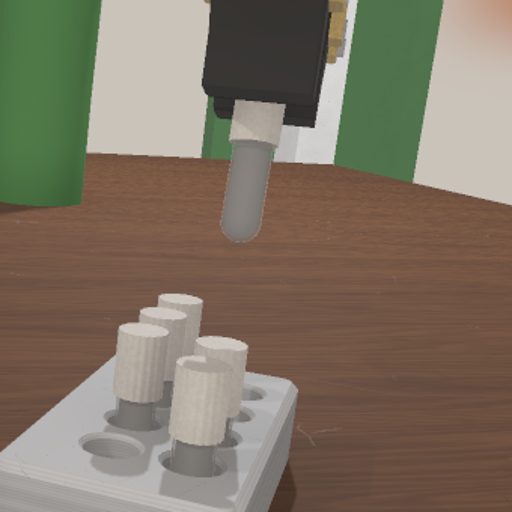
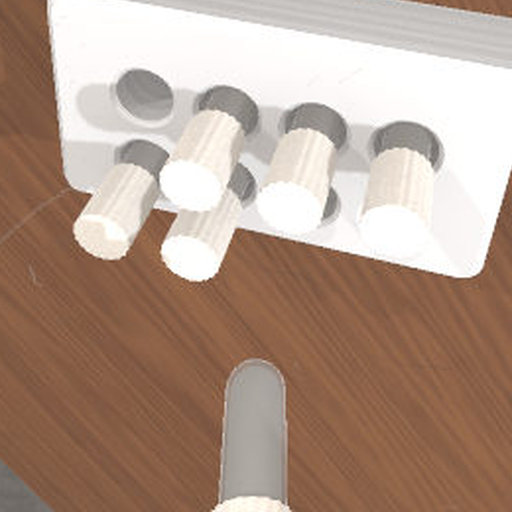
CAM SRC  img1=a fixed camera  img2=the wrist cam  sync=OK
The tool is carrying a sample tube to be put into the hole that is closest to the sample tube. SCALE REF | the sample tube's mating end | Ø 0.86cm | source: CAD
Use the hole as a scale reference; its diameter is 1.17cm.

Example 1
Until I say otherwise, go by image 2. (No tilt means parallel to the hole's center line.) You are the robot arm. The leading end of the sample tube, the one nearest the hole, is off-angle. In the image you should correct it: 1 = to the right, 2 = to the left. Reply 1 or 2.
1
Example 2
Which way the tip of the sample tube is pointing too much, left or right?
It points too much to the left.
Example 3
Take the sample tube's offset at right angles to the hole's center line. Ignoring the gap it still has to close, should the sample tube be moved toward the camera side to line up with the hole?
No
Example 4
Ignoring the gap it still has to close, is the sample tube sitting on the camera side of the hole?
Yes
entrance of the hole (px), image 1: [225, 411]
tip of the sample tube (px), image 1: [237, 242]
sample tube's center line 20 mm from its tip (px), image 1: [252, 151]
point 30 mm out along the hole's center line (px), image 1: [242, 283]
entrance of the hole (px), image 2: [306, 201]
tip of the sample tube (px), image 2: [256, 365]
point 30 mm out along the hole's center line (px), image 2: [268, 326]
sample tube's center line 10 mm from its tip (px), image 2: [254, 430]
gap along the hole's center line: 38.9 mm
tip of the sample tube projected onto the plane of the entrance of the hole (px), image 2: [309, 193]
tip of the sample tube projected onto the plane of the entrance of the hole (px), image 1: [216, 409]
